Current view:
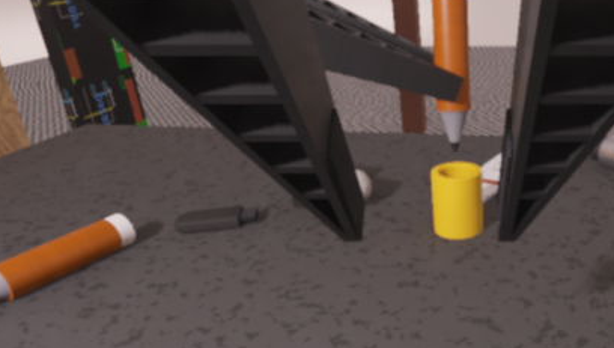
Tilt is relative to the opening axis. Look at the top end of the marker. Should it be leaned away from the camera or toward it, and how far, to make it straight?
Toward the camera, 7 degrees
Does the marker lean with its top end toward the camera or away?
away
